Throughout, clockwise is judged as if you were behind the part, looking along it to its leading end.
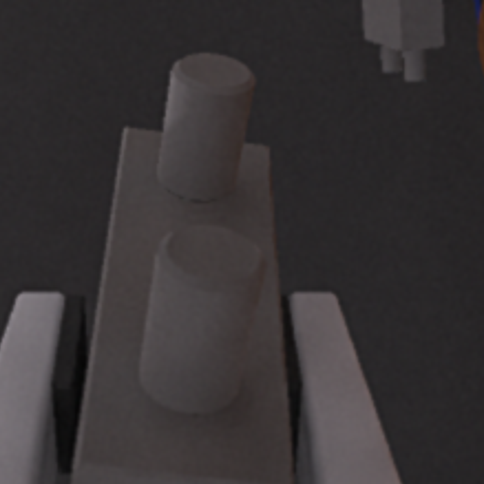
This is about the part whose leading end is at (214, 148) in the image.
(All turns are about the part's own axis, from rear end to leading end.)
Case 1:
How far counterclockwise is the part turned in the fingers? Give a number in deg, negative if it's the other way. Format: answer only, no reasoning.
+2
